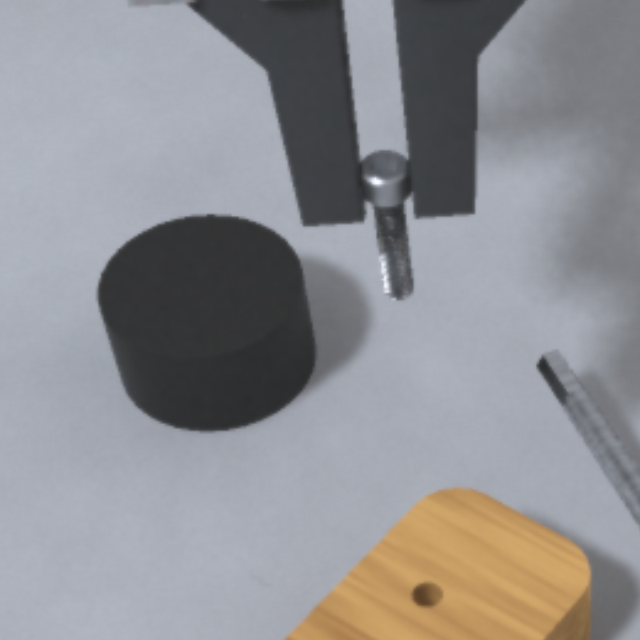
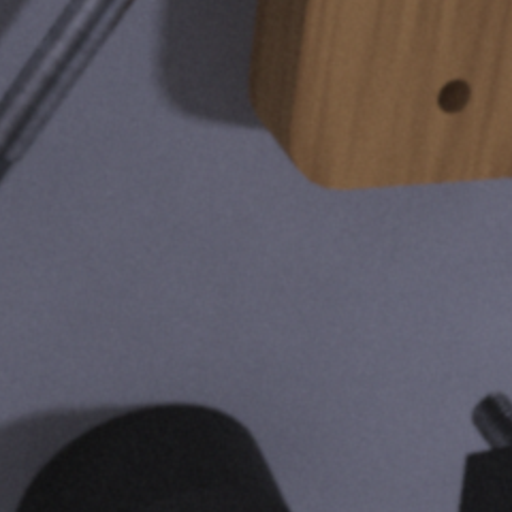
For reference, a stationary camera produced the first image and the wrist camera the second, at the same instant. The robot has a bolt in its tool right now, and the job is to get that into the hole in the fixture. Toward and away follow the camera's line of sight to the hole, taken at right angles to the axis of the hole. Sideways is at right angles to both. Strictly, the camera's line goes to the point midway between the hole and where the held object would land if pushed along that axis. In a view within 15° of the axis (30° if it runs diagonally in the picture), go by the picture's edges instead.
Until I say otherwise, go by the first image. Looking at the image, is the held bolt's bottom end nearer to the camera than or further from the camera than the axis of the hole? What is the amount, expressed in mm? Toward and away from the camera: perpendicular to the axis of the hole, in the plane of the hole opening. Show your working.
The first image: leading end at [399, 290], hole at [427, 594]
The second image: leading end at [490, 409], hole at [454, 96]
Let g be the gap along the axis, d the offset away from the first image's camera, and s the offset to the right in the first image
s ≈ 1.2 mm
In the first image it looks 39.9 mm out along the axis: 0.6 g + 0.8 d = 39.9
In the second image it looks 18.5 mm across the axis (down is positive): 0.99 d - 0.17 s = 18.5
Solving: g = 41.3 mm, d = 18.9 mm
Final answer: 18.9 mm further
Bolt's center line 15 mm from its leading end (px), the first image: [388, 201]
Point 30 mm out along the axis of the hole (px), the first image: [410, 456]
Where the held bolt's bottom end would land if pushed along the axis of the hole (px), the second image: [324, 194]
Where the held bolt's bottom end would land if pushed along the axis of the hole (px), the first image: [423, 493]
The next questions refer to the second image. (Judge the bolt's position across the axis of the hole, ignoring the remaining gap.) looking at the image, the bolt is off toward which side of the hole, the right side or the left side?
the left side
